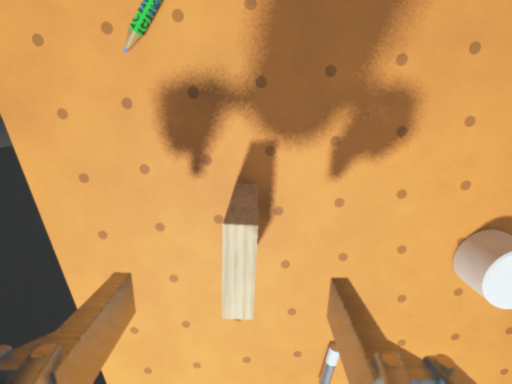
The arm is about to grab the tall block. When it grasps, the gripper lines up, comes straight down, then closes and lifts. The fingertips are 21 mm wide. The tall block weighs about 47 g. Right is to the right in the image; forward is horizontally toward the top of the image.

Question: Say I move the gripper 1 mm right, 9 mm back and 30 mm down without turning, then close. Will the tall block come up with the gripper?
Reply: Yes.

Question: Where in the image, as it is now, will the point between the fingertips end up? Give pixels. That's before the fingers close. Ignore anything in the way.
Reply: [237, 274]

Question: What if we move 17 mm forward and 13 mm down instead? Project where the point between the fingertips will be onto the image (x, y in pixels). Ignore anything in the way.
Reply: [232, 246]

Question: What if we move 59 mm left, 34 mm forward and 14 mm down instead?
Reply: [102, 211]

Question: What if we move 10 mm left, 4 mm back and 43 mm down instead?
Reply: [220, 254]

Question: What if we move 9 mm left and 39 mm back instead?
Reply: [214, 364]
